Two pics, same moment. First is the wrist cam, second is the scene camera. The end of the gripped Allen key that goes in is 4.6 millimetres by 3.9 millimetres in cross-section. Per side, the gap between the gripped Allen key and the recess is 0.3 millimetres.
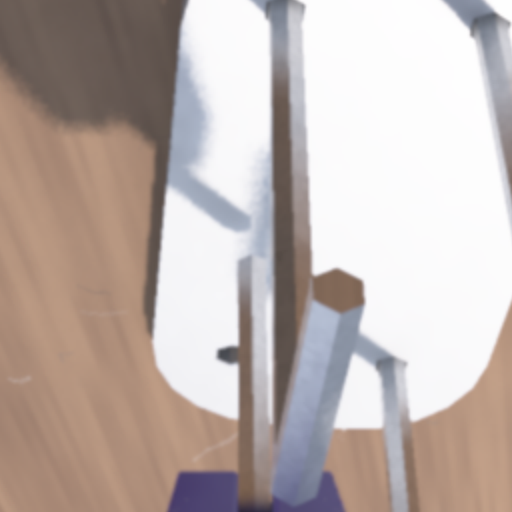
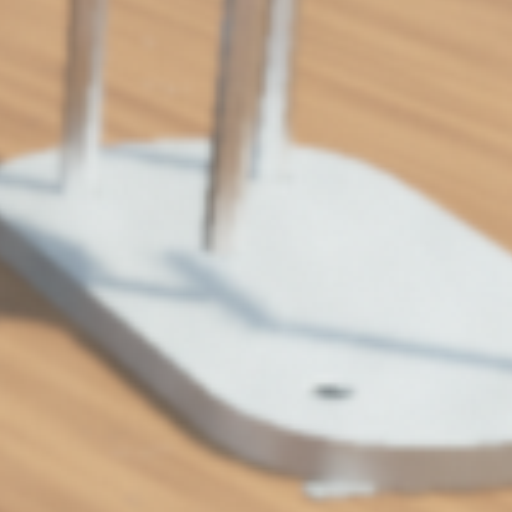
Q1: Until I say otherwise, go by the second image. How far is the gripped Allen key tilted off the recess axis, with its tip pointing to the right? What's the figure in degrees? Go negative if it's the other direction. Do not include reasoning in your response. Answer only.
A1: -0.7
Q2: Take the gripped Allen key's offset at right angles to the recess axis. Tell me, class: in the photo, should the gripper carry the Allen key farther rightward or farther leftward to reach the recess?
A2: It should carry it farther rightward.
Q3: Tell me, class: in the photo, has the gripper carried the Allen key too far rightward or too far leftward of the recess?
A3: It has carried it too far leftward.
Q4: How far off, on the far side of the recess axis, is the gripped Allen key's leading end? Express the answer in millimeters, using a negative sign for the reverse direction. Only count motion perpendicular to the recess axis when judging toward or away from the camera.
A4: 26
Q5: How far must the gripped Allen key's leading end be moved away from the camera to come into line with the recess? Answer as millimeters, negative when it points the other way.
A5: -26
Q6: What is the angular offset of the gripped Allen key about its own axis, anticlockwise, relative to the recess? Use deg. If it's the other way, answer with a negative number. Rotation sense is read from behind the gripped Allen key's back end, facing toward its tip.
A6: 5.5
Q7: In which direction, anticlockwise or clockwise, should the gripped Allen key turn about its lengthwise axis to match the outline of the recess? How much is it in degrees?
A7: 5.5° clockwise
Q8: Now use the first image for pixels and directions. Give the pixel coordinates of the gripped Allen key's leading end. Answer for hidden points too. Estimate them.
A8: (251, 263)
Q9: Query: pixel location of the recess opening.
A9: (231, 355)
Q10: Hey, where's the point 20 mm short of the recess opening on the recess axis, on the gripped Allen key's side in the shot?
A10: (229, 466)
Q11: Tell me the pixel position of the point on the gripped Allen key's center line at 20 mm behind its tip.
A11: (253, 382)
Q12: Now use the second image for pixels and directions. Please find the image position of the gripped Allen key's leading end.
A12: (221, 252)
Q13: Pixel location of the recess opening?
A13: (330, 390)
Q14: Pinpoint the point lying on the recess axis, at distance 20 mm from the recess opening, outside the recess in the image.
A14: (346, 210)
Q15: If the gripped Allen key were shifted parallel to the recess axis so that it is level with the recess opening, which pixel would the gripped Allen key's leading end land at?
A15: (217, 300)
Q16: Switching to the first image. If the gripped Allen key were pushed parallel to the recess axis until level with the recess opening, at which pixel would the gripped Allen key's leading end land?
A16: (251, 233)
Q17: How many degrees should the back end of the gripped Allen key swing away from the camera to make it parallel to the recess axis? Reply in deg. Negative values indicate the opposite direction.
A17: -0.1
